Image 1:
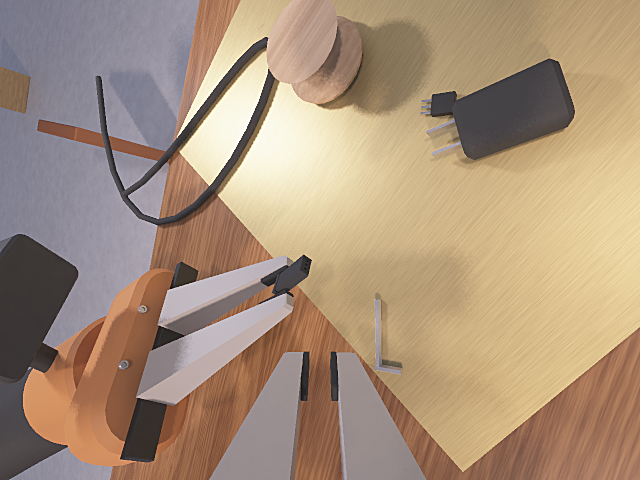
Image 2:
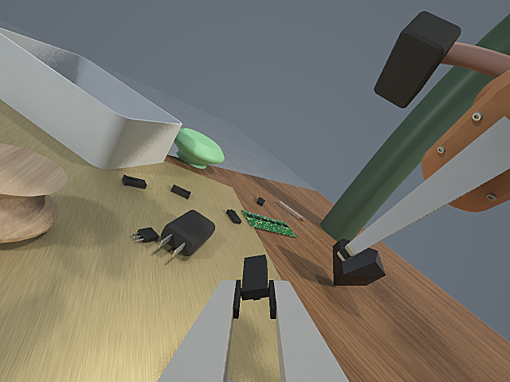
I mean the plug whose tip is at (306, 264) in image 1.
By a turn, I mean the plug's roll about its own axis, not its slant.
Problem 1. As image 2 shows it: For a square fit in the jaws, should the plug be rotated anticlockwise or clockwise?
clockwise

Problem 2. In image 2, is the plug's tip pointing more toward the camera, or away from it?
away

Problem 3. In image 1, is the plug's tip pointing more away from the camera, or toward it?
toward

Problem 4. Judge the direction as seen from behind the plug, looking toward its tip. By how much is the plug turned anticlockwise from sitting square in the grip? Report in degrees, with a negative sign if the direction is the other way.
13
